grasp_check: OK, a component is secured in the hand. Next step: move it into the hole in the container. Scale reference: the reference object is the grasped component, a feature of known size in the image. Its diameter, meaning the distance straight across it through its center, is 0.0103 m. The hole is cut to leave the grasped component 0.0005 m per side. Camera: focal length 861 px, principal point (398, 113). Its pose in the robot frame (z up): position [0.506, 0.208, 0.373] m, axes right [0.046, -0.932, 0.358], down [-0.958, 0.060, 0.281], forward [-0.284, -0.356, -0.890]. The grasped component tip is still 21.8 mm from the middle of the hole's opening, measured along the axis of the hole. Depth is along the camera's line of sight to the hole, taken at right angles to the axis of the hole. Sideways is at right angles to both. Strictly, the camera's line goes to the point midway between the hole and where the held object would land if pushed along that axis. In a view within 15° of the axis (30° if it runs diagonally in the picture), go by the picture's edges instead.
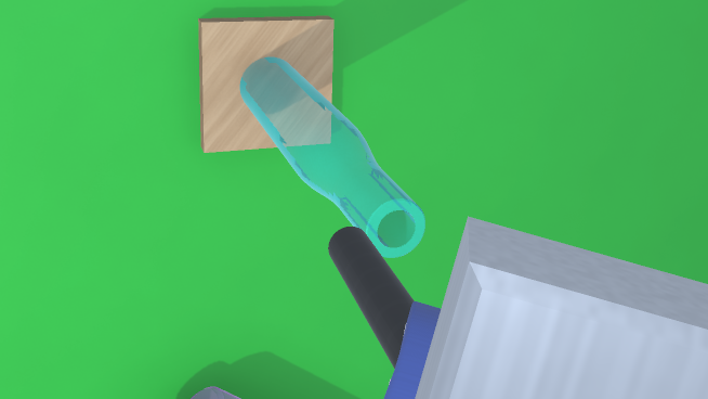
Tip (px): (348, 246)
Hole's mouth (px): (396, 229)
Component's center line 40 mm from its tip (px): (395, 319)
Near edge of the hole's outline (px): (385, 215)
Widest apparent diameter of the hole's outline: 41 px
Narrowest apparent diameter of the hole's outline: 34 px
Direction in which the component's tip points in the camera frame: [-0.29, -0.22, 0.93]
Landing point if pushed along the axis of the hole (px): (323, 212)
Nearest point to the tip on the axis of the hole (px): (426, 263)
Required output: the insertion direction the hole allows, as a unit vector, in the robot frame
[0.00, 0.00, -1.00]
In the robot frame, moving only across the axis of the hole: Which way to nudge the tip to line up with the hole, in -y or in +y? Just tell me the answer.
-y
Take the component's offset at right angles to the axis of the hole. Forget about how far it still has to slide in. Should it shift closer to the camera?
No
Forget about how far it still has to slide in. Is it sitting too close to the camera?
Yes
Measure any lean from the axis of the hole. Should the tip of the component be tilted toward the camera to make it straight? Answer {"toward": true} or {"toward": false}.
{"toward": true}
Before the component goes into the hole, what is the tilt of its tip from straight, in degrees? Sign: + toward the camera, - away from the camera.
-5°
